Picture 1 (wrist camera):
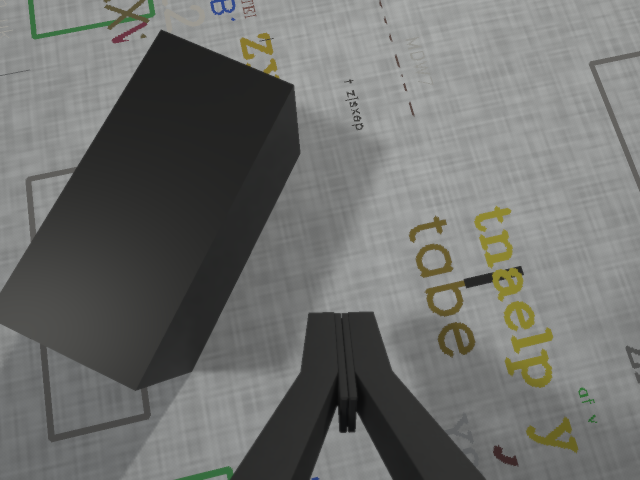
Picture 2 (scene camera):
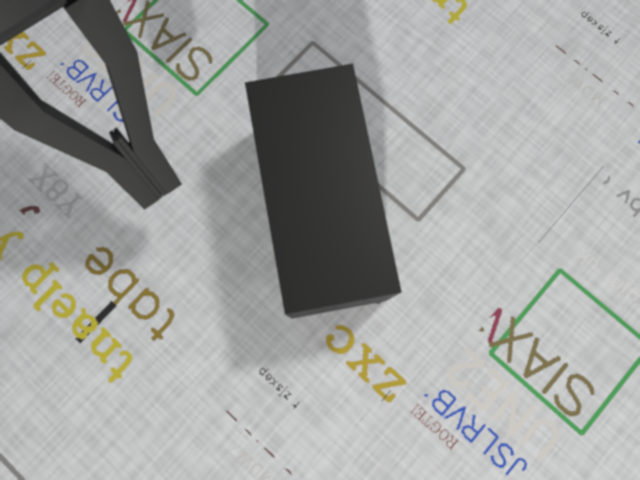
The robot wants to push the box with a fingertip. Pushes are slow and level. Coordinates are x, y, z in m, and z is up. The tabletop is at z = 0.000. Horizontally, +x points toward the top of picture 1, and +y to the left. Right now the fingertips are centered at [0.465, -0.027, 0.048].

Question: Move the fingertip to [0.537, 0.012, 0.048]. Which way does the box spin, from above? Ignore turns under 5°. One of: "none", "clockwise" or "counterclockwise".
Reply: counterclockwise

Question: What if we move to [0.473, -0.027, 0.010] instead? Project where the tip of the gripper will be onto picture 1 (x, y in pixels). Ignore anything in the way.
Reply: [335, 310]

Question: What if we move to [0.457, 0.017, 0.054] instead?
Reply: [202, 353]
